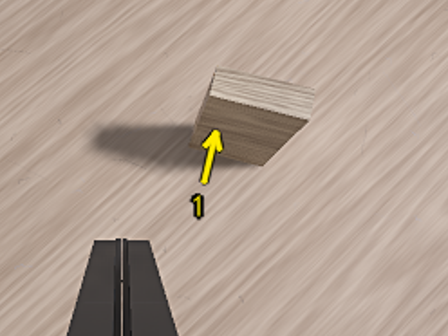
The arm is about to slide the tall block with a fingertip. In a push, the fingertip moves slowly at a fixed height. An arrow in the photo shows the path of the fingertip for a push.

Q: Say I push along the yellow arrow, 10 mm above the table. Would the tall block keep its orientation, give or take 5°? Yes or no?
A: No
